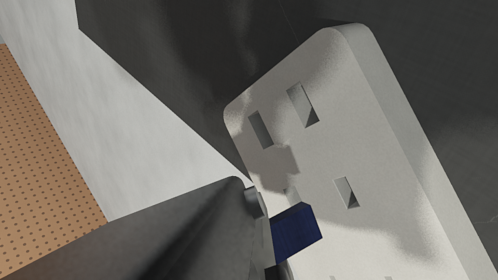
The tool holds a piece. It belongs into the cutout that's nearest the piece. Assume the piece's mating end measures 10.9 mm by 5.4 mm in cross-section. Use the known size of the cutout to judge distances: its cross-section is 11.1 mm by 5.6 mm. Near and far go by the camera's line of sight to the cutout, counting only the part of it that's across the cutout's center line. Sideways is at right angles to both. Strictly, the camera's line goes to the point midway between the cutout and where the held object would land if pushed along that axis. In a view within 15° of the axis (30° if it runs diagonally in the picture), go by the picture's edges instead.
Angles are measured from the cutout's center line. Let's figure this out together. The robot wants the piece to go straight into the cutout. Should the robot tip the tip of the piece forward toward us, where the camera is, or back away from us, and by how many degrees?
Back away from us, 20 degrees.
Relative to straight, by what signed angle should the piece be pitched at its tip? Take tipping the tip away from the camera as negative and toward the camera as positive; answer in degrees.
-20°
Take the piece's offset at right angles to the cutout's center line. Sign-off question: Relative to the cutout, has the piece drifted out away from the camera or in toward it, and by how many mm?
In toward the camera, 3.8 mm
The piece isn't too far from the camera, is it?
No, it isn't.
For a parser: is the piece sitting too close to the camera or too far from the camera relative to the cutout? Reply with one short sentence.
It is too close to the camera.
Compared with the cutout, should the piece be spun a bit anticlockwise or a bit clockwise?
anticlockwise
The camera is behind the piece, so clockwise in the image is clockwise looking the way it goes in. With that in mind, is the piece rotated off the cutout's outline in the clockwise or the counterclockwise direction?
It's rotated off in the clockwise direction.
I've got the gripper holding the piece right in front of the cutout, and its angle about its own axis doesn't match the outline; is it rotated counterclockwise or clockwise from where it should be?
It's rotated 12° clockwise from where it should be.
